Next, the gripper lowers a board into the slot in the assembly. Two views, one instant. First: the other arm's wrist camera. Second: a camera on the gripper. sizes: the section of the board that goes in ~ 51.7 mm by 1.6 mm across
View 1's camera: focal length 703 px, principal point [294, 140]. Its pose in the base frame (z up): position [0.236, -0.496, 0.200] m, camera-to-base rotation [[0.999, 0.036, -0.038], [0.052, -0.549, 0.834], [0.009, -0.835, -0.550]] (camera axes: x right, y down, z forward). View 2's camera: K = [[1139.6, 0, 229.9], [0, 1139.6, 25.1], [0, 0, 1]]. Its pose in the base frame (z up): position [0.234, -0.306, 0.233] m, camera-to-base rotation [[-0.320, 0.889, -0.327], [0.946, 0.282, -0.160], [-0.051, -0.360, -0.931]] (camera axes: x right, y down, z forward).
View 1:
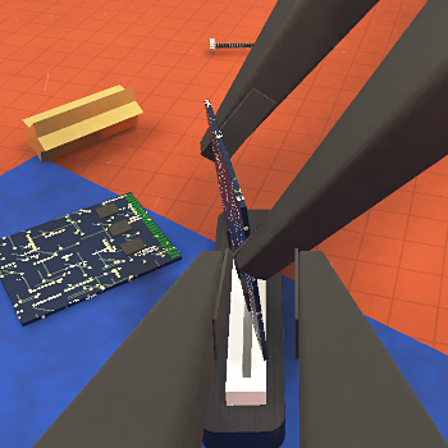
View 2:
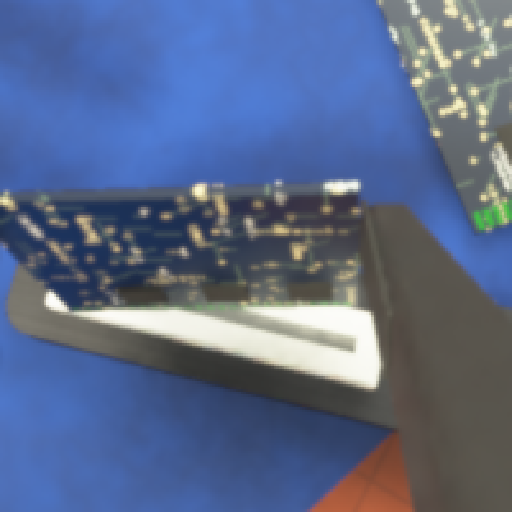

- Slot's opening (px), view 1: [248, 313]
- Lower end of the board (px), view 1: [247, 298]
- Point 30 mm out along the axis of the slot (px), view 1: [245, 247]
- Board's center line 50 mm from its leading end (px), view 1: [229, 186]
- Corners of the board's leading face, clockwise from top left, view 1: [229, 247], [233, 246], [268, 358], [263, 359]
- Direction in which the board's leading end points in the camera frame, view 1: [0.06, 0.79, 0.61]
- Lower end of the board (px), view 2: [212, 305]
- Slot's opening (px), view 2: [215, 310]
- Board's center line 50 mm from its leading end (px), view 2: [172, 225]
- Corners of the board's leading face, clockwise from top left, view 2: [74, 303], [354, 297], [355, 306], [73, 312]
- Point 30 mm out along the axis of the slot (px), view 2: [203, 286]
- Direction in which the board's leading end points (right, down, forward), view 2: [0.10, 0.44, 0.89]
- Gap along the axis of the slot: 7 mm
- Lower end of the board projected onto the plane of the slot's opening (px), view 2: [215, 310]
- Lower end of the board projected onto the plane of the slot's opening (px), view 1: [247, 313]
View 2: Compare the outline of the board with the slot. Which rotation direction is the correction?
Clockwise
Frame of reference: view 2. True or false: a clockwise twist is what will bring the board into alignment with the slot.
True
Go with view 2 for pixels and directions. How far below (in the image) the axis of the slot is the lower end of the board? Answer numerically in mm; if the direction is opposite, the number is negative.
0
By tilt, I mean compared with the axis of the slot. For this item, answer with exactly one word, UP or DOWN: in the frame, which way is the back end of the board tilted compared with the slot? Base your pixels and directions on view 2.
UP
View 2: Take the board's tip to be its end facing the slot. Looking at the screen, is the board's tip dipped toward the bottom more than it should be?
Yes
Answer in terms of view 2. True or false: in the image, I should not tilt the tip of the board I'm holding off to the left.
False
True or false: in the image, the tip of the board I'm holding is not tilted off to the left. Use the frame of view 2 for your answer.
True
